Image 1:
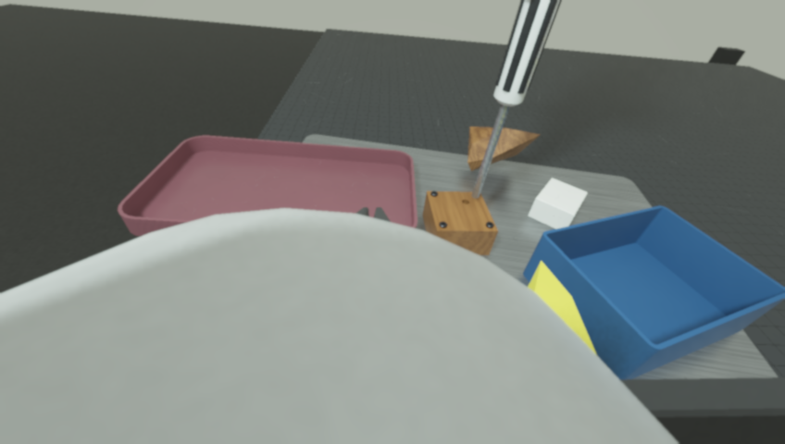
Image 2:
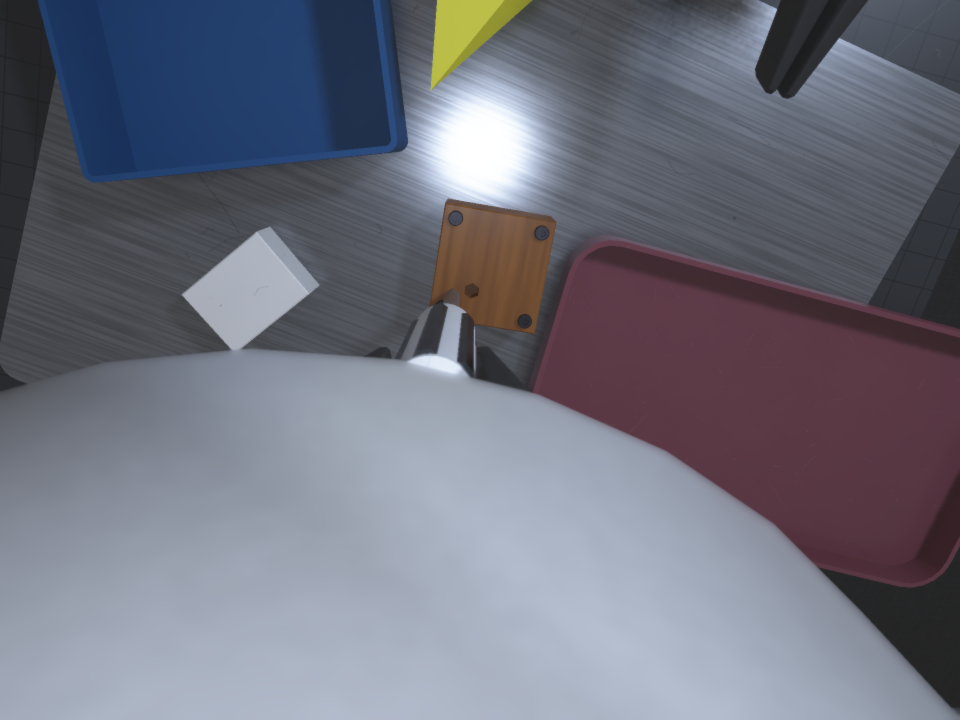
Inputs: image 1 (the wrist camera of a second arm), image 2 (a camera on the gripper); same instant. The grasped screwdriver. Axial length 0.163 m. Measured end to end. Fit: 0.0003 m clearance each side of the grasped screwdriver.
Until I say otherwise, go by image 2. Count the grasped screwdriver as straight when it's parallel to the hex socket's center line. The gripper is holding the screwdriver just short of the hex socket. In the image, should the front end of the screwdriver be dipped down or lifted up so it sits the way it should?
up
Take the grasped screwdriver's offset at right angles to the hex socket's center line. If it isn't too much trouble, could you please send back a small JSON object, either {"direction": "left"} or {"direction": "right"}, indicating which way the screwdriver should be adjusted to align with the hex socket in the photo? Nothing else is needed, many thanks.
{"direction": "right"}
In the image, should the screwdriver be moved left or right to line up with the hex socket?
Right
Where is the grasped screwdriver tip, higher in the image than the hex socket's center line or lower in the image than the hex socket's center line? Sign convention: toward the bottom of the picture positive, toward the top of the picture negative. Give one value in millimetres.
1.2
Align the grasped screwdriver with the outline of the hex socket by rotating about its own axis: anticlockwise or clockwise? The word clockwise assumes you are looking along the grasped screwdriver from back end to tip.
Clockwise
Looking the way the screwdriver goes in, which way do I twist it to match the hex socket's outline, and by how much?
Clockwise, 10°
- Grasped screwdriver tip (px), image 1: [474, 196]
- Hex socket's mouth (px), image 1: [465, 201]
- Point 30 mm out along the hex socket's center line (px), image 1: [474, 171]
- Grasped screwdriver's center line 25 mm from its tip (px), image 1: [482, 172]
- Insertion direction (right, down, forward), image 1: [-0.08, 0.76, 0.65]
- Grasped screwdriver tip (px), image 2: [452, 295]
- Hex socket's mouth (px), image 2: [471, 290]
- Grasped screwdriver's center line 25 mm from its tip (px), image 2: [450, 303]
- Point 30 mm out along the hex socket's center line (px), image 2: [470, 305]
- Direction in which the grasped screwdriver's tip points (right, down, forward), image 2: [-0.01, -0.24, 0.97]
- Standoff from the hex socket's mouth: 3.7 mm
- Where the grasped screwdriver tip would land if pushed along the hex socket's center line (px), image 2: [453, 293]
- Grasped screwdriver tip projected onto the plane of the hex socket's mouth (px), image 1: [473, 200]
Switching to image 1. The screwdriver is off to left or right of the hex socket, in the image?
Right
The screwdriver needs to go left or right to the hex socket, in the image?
Left
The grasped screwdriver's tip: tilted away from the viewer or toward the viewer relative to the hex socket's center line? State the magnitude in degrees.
3° away
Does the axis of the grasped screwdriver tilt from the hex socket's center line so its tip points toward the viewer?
No
